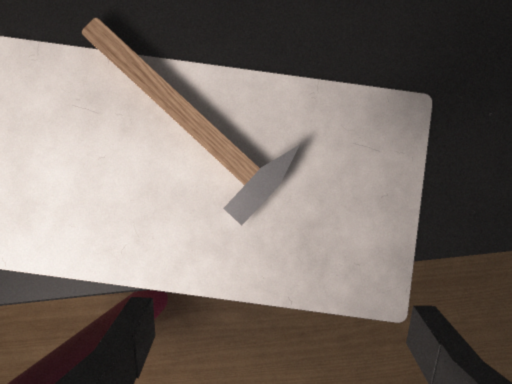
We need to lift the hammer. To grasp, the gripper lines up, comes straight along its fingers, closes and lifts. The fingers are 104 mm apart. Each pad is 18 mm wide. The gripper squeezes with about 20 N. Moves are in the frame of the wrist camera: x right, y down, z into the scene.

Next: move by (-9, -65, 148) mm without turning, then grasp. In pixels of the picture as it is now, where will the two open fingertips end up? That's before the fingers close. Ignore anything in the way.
(194, 174) and (321, 178)

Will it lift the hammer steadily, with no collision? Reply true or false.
false

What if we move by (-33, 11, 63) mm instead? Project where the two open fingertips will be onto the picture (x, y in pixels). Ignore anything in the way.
(127, 298) and (306, 303)

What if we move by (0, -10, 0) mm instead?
(155, 292) and (409, 299)
